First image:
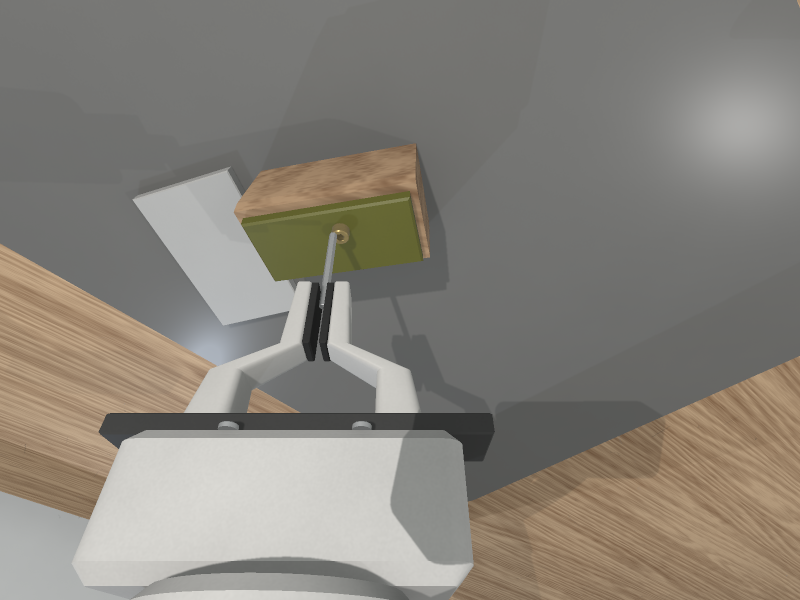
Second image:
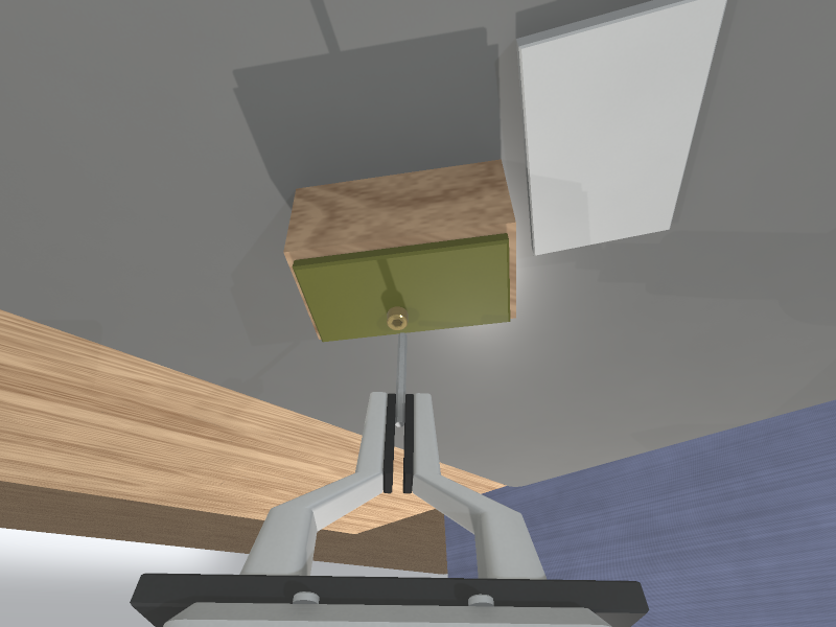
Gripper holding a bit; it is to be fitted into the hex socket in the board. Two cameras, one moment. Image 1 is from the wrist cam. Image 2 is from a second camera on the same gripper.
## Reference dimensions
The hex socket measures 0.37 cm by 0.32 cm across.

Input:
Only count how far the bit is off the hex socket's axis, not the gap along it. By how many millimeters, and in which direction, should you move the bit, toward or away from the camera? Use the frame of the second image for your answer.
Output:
3.5 mm toward the camera

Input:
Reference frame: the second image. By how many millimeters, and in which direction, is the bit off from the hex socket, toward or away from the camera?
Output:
3.5 mm away from the camera

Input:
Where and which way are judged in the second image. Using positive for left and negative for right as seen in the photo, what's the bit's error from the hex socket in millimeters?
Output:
-2.1 mm

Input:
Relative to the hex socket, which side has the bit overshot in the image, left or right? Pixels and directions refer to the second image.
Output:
Right

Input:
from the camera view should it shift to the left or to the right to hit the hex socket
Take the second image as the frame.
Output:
to the left
